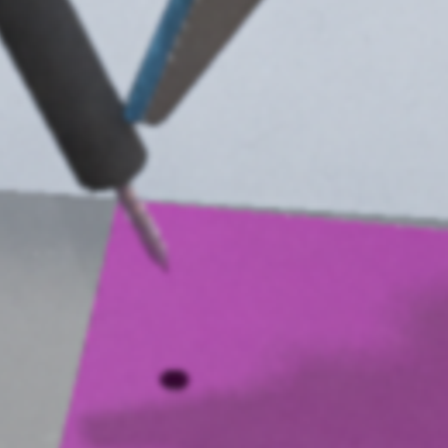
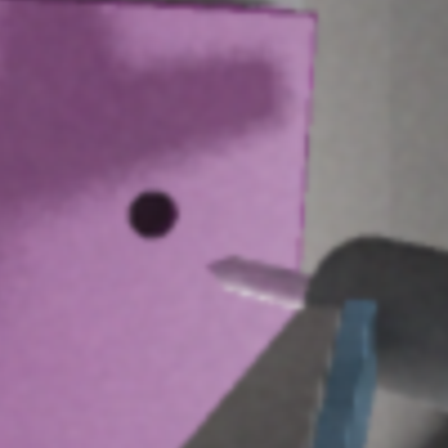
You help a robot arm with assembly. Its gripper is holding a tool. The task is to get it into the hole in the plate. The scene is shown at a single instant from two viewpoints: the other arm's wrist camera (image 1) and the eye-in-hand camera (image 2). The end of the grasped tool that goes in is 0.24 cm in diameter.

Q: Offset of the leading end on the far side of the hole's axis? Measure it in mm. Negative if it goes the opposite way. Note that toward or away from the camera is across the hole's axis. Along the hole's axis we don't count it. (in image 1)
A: +1.3

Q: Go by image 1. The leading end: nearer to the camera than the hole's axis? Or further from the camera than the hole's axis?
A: further

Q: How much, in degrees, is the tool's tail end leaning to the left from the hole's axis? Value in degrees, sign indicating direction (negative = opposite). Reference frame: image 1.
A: +20

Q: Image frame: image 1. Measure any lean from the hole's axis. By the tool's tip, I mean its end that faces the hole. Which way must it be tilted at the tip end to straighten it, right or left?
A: left

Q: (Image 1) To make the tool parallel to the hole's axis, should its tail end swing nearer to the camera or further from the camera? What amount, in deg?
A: 1 degree nearer

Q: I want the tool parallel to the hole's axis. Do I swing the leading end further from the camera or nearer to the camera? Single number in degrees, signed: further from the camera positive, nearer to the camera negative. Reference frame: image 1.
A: +1

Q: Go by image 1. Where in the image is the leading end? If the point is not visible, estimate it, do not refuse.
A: (167, 272)

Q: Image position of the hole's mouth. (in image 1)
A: (174, 379)

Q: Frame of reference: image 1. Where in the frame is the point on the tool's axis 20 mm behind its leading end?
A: (112, 166)

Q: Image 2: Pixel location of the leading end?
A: (208, 266)

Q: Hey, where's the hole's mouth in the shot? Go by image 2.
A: (153, 214)

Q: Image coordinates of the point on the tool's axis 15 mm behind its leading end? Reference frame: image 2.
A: (320, 295)

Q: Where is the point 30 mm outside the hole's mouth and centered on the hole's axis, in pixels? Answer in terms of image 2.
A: (205, 273)

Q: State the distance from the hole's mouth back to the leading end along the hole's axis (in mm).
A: 19.9

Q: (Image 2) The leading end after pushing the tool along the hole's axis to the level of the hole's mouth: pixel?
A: (173, 228)

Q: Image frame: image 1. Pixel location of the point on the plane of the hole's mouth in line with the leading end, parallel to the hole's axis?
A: (162, 371)
